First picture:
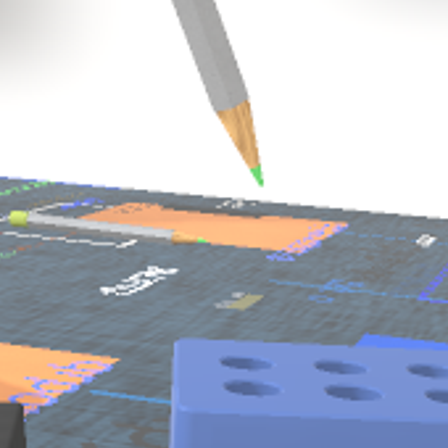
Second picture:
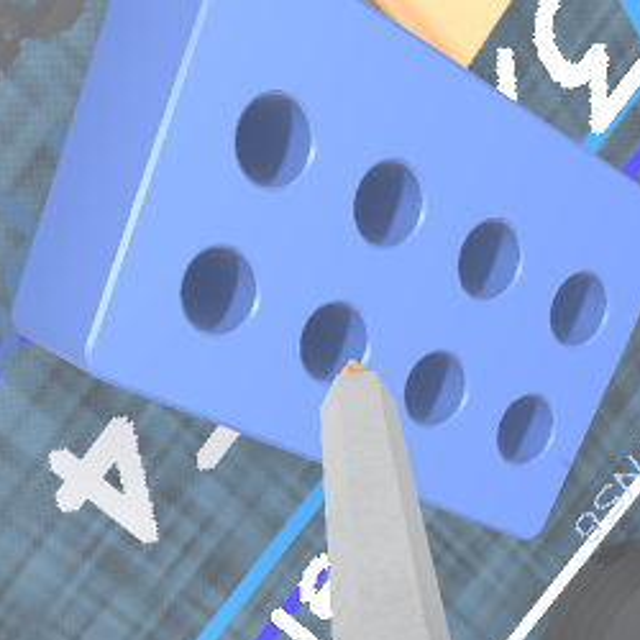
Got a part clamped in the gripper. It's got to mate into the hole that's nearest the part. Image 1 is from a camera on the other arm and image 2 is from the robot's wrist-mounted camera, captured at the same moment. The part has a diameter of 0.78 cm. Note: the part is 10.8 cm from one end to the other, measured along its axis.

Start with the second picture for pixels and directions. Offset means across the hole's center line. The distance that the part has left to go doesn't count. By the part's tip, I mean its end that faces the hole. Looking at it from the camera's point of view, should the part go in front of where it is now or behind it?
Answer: behind

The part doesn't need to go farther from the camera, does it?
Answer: Yes, it does.

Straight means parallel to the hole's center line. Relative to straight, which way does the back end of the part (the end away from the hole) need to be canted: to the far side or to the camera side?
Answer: Far side

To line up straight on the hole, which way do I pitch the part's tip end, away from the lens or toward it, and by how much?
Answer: Toward the lens, 25.6°

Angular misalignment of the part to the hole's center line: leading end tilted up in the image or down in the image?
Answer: up

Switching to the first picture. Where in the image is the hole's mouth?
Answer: (253, 387)

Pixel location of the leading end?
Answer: (261, 185)

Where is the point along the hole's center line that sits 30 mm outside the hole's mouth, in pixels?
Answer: (263, 236)

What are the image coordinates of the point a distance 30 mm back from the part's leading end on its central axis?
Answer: (205, 32)

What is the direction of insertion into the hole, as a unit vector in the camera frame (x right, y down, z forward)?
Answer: [-0.05, 0.94, 0.35]

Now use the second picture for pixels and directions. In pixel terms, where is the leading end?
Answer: (351, 363)

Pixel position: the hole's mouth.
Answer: (221, 292)

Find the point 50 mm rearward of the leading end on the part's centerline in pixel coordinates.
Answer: (374, 522)

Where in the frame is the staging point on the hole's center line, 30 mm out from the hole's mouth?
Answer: (327, 328)

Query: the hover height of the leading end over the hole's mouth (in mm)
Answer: 39.7 mm

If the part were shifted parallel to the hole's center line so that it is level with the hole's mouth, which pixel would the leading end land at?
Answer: (207, 308)

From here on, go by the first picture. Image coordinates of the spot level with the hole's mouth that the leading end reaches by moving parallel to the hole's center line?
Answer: (248, 390)
